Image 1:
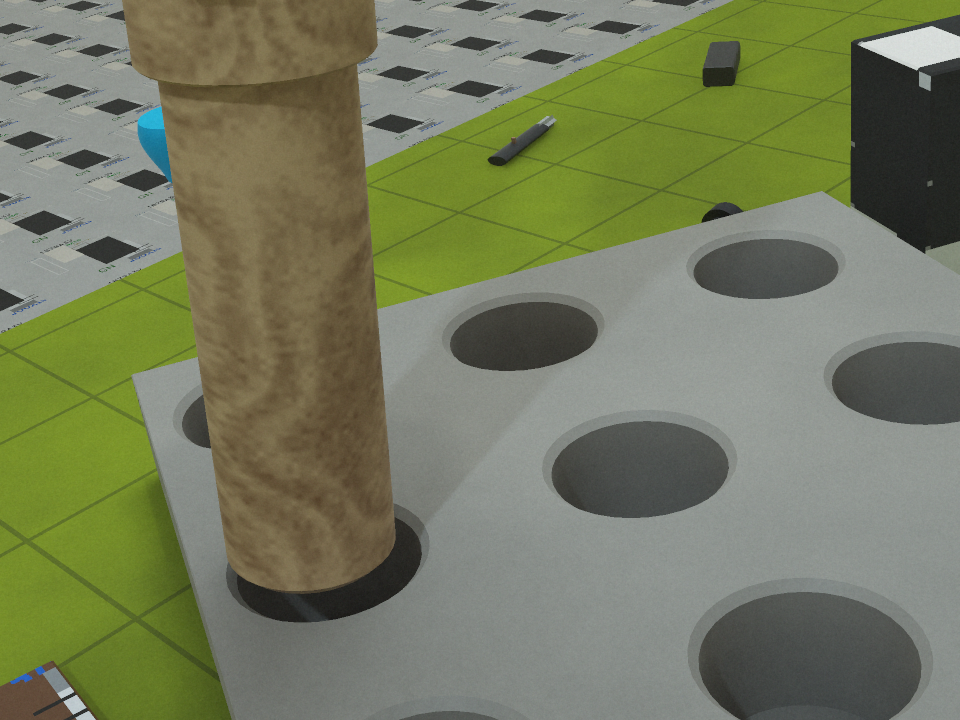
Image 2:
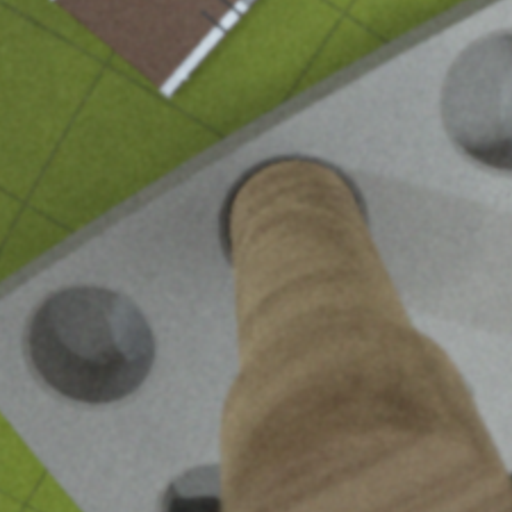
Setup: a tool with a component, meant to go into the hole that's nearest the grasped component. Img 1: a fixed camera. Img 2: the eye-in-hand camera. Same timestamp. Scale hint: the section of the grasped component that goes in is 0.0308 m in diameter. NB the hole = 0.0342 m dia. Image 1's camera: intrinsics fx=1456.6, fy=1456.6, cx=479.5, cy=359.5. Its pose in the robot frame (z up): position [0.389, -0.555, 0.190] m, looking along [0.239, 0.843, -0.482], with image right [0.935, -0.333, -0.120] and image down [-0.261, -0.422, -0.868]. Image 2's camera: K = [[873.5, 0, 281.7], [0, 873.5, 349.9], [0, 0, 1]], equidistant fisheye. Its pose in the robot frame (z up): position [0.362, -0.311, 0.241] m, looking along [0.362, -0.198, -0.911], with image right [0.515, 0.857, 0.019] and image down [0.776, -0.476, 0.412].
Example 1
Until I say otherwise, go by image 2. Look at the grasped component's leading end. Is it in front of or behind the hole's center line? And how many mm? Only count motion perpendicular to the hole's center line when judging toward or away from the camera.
In front, 2.7 mm
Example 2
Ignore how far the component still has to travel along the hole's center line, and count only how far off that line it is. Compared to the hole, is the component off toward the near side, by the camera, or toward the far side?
Toward the near side, 2.7 mm.
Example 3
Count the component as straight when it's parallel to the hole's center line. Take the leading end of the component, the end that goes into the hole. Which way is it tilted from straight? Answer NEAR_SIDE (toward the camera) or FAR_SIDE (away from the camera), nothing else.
NEAR_SIDE
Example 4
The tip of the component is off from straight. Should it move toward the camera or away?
away
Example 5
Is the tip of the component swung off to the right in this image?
No.
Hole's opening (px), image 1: (327, 555)
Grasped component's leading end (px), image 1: (312, 550)
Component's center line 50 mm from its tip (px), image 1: (284, 301)
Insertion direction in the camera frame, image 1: [0.12, 0.87, 0.48]
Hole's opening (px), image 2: (294, 228)
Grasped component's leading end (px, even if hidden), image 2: (293, 219)
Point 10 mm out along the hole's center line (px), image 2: (295, 240)
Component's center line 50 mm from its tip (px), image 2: (315, 306)
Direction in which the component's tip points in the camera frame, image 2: [-0.07, -0.47, 0.88]
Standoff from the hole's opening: 1.3 mm
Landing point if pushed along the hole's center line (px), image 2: (293, 217)
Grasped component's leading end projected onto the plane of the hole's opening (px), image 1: (313, 555)
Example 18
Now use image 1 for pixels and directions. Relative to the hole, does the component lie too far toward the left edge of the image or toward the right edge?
It lies too far toward the left edge.
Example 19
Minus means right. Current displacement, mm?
2.5 mm
